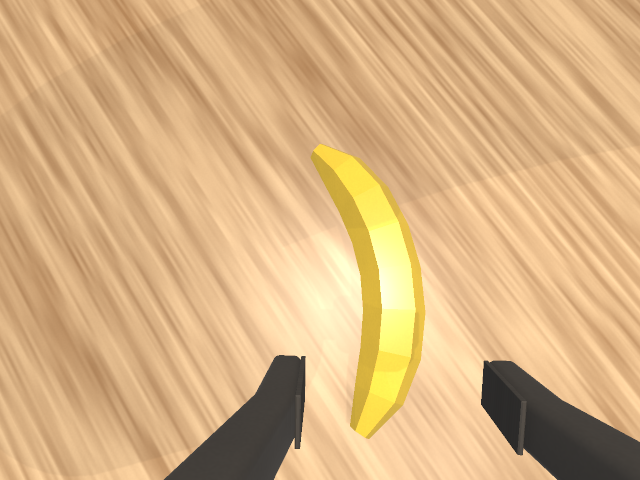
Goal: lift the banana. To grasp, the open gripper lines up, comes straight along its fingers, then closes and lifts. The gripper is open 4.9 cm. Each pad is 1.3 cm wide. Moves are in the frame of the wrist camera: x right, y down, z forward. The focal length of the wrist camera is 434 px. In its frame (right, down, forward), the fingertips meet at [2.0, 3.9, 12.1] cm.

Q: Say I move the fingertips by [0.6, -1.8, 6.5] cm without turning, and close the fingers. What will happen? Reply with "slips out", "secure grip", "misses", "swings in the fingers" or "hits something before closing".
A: secure grip

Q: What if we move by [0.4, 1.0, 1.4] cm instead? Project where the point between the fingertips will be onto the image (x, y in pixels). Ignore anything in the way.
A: [398, 398]

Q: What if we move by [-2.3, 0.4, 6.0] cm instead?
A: [314, 343]

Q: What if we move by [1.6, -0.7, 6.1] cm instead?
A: [408, 315]
